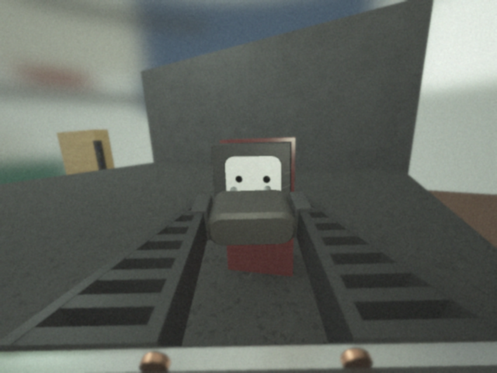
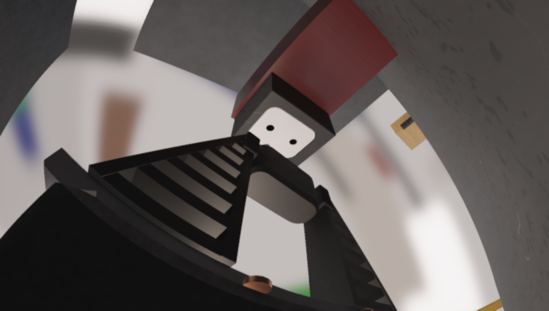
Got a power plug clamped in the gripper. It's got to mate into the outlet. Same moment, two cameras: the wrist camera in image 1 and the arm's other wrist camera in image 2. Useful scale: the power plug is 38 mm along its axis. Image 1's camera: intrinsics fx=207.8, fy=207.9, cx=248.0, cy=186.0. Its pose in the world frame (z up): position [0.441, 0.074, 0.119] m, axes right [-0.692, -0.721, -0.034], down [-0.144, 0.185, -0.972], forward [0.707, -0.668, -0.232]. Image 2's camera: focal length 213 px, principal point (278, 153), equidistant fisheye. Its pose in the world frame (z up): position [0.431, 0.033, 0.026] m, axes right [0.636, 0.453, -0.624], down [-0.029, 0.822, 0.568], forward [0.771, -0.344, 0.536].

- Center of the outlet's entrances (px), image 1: (252, 179)
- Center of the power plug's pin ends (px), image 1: (250, 189)
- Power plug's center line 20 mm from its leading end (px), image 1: (251, 208)
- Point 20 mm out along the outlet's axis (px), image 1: (245, 186)
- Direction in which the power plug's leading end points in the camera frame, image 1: [0.00, -0.45, 0.89]
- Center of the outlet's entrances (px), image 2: (282, 135)
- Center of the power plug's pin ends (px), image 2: (280, 156)
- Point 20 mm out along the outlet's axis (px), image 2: (283, 157)
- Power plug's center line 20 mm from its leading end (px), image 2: (280, 176)
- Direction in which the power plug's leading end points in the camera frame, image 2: [0.00, -0.45, 0.89]
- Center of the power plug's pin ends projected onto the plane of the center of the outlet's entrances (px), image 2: (279, 131)
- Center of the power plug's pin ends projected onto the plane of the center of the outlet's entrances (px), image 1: (257, 180)
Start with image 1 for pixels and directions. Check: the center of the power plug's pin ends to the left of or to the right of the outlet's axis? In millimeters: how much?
Right, 3.3 mm
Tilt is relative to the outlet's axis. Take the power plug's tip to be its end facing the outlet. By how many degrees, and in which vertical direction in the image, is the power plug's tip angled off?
13° up
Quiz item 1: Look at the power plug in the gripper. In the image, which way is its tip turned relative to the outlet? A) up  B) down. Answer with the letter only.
A
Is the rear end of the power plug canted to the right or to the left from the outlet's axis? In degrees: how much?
Right, 12°
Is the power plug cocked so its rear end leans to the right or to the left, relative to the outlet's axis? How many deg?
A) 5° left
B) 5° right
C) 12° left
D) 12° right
D
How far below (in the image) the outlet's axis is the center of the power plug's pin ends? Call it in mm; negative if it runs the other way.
0.9
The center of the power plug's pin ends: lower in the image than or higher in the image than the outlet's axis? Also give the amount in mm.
Lower, 0.9 mm
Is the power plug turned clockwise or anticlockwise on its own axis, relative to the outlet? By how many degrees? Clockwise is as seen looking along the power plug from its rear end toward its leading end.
Clockwise, 2°
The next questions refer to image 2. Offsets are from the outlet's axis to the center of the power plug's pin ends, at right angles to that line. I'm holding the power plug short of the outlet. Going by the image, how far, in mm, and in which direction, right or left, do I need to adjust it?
1.8 mm, right
